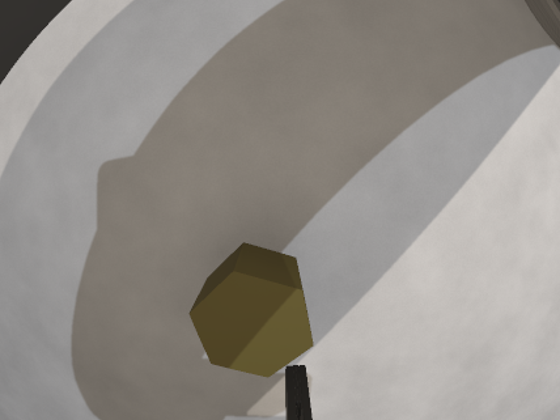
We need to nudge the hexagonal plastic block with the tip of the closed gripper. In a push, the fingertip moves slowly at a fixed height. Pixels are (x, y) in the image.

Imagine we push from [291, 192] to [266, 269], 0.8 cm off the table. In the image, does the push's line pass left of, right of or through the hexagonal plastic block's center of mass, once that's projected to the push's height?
Through it

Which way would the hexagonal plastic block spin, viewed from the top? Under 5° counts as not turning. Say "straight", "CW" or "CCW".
straight
